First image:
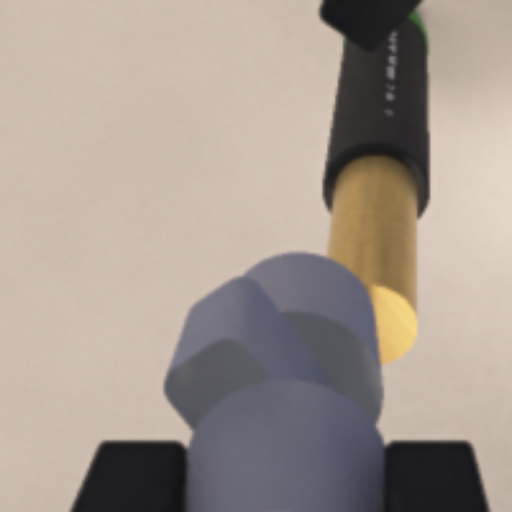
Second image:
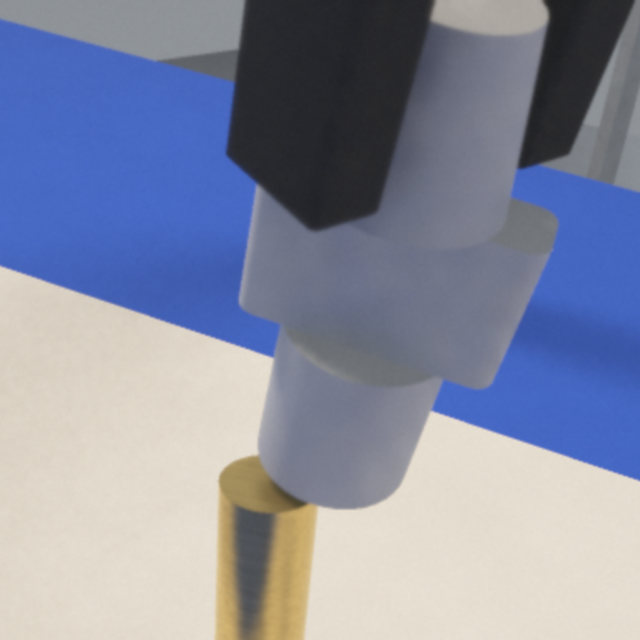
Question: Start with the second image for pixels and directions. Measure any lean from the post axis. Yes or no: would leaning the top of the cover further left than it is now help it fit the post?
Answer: yes

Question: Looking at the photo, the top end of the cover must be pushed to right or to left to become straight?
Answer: left

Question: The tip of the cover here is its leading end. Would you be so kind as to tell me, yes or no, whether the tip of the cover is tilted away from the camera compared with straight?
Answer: Yes

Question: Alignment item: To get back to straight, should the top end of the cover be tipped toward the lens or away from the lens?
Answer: The top end should be tipped 13° away from the lens.

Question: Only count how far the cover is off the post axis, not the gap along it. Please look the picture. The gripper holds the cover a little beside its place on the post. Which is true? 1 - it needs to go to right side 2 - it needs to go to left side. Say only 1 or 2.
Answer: 2

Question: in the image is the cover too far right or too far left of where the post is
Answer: too far right

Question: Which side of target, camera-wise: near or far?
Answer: Far.

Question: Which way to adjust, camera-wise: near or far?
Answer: Near.
